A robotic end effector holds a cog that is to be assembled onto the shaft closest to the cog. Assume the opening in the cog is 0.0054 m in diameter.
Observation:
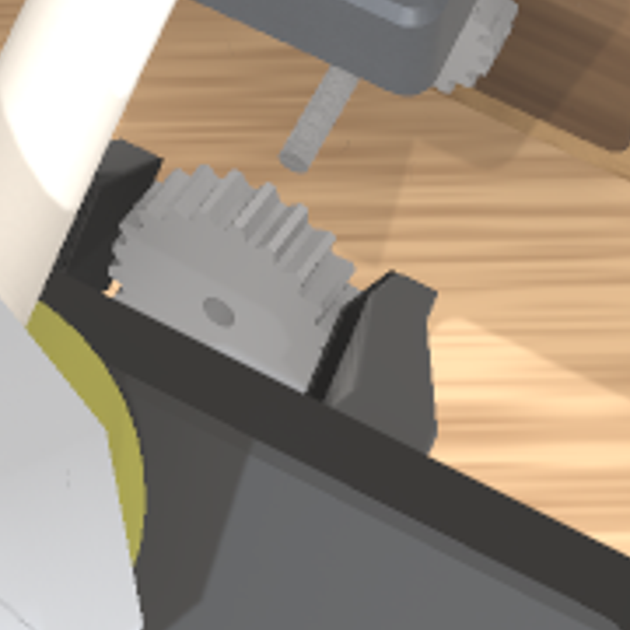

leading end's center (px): [252, 269]
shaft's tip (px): [293, 162]
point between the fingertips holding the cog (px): [248, 279]
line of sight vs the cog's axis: 52 degrees
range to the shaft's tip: 55.2 cm
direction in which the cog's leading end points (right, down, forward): [0.56, -0.51, 0.65]
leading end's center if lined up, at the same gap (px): [223, 283]

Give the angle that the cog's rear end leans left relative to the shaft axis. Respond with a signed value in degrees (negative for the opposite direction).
6

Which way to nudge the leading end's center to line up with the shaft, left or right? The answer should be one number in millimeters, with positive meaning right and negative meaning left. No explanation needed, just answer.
-2.7

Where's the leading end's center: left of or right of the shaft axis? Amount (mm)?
2.7 mm right

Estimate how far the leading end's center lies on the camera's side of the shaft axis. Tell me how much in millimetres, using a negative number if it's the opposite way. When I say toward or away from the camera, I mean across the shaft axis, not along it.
8.4

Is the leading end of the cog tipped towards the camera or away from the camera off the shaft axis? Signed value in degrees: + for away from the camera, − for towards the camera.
10

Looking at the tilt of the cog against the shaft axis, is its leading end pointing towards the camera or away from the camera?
away
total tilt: 12 degrees
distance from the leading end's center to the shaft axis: 8.8 mm
